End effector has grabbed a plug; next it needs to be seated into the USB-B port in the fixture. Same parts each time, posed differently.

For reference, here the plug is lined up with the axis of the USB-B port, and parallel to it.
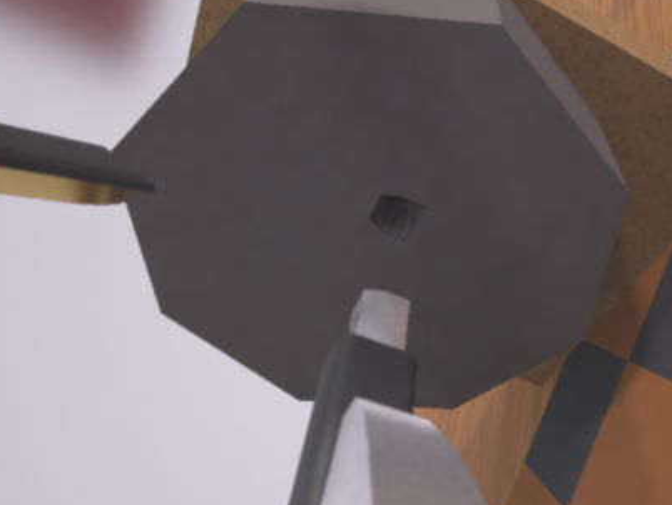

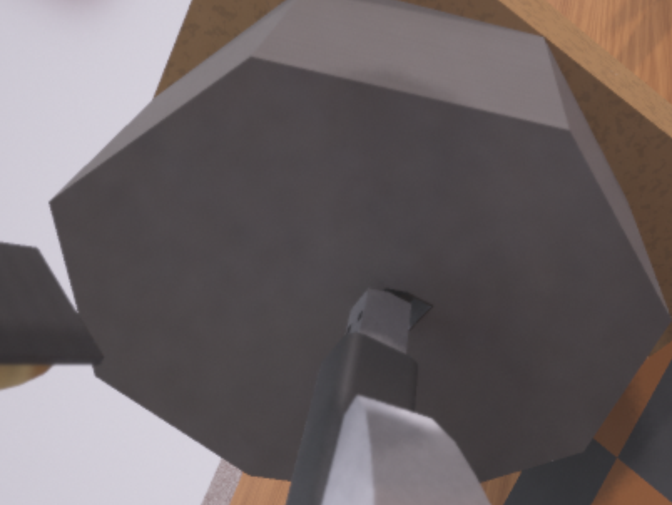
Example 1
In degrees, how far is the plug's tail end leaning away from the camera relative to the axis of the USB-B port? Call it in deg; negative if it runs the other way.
-2
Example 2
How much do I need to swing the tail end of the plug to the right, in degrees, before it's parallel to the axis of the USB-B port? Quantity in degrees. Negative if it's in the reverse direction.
-1
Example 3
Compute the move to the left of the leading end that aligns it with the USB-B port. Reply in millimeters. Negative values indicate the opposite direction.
-3.0
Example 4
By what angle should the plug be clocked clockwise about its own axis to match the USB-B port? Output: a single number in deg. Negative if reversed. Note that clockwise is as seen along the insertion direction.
0

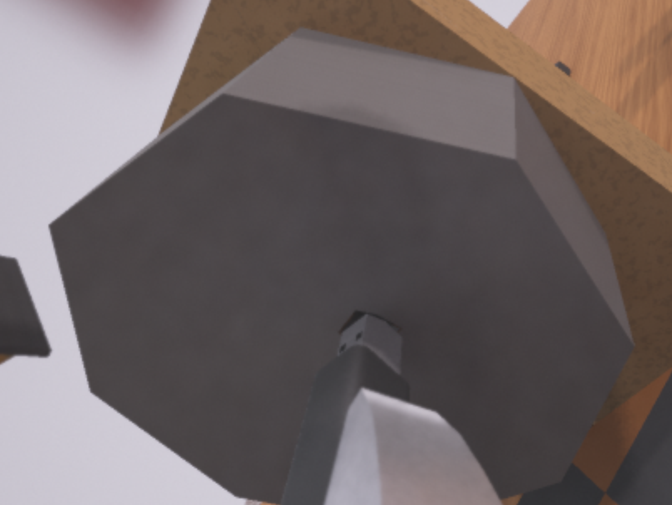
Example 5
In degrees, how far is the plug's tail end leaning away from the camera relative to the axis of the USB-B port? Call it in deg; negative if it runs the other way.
-10
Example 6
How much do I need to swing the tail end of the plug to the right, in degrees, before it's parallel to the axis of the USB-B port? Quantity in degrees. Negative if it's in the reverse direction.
-4
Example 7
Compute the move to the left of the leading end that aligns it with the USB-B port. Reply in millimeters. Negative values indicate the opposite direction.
0.5
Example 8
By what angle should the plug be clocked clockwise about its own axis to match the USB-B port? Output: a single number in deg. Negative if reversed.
-16

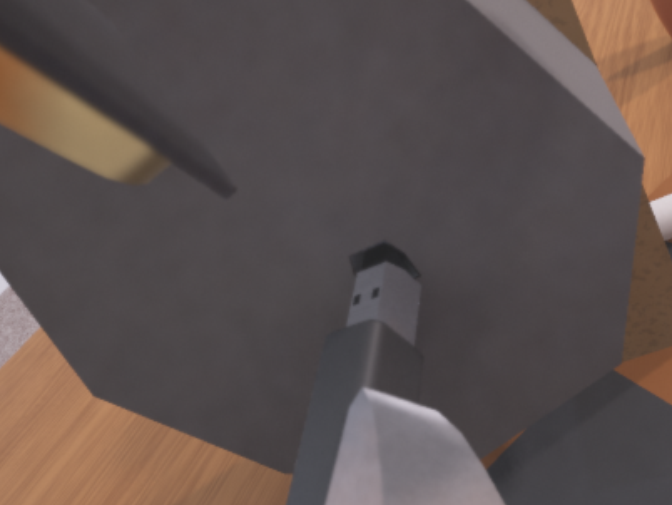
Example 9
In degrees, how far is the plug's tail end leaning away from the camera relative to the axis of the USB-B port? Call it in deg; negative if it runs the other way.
12
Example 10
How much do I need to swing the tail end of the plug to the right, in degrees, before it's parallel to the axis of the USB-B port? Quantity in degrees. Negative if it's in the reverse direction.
0
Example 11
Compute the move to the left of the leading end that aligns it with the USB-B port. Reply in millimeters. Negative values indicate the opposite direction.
1.1
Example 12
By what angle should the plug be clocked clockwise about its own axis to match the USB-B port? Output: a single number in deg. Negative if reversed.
4

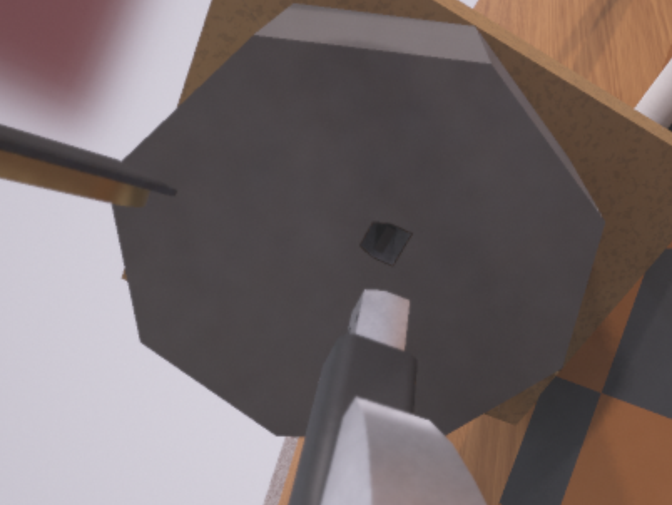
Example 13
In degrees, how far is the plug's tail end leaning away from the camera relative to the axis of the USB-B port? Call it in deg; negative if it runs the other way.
6
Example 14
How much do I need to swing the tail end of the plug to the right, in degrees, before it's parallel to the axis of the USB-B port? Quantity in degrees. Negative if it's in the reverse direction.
2
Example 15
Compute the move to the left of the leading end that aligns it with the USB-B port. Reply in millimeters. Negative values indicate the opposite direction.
0.3
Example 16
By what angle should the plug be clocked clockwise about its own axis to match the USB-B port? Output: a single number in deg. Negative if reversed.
3

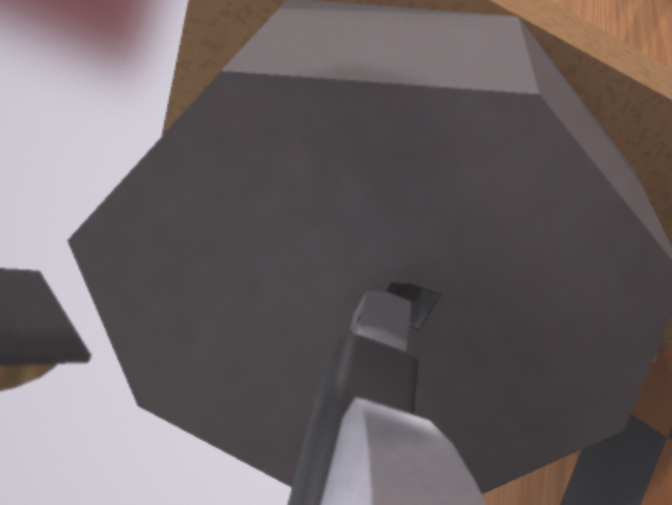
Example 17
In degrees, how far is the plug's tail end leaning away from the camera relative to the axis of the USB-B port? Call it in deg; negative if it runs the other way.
0
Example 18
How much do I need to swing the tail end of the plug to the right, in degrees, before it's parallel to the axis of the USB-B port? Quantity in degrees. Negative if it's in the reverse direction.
1
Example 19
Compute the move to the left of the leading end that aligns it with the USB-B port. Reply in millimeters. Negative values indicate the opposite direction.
-4.1
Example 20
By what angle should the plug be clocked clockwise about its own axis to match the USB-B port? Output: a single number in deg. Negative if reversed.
-1

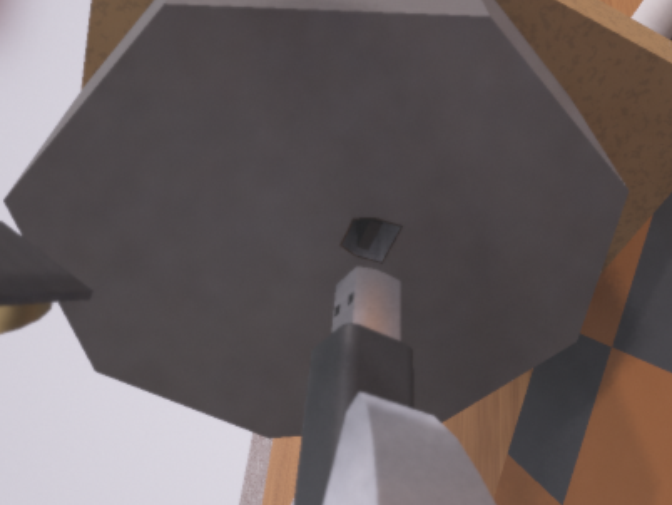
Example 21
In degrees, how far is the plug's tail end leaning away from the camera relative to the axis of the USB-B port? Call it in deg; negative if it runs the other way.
7
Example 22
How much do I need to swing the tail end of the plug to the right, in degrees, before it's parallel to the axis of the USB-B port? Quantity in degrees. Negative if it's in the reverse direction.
5
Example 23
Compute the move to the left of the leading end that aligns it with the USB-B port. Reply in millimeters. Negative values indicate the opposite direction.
-1.0
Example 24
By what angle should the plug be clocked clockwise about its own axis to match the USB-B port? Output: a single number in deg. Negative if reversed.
-13

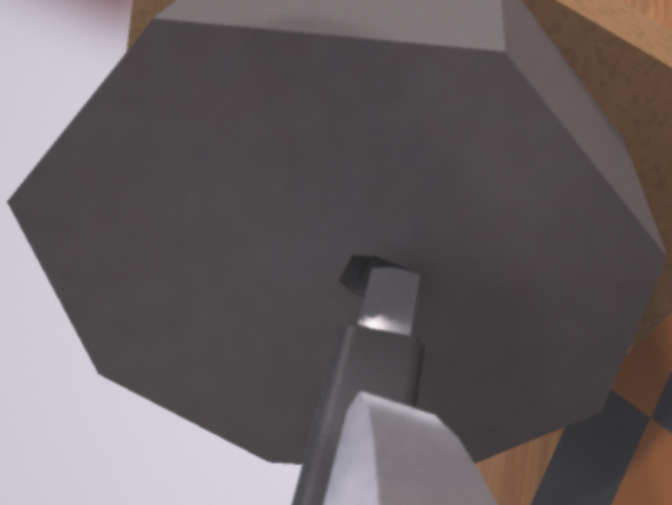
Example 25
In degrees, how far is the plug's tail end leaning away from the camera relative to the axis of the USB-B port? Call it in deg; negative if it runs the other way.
7
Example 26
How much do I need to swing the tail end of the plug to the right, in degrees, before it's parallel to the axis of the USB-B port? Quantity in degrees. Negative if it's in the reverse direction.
1
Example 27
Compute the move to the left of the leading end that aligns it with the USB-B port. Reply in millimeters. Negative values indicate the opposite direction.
3.5
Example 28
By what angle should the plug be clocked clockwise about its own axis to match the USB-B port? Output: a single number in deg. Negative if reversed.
12
